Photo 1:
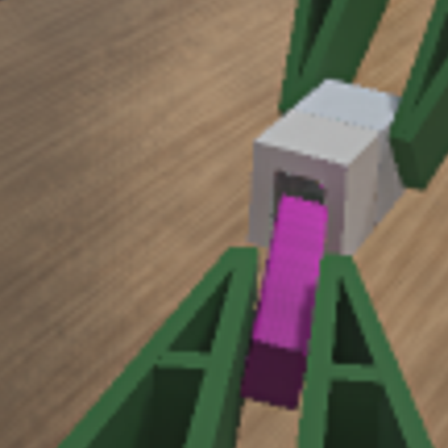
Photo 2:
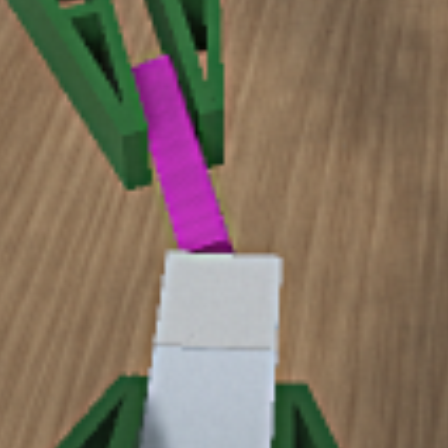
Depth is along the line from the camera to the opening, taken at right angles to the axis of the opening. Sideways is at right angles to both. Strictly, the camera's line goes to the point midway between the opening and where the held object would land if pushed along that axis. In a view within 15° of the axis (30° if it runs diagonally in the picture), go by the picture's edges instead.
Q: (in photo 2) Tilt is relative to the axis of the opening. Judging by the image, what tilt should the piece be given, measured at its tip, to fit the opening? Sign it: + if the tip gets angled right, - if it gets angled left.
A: -21°
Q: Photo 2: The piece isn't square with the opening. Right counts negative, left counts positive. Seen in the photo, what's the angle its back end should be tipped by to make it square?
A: -21°
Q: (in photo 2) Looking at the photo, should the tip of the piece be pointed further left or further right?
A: It should be pointed further left.
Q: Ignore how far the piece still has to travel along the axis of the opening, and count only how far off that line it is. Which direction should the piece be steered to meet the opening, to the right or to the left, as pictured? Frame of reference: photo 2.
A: It should be steered to the right.
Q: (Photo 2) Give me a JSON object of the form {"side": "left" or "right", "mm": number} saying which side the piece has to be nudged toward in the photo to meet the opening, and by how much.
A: {"side": "right", "mm": 2.7}
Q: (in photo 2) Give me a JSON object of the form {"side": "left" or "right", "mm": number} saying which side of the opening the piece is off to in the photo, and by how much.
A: {"side": "left", "mm": 2.7}
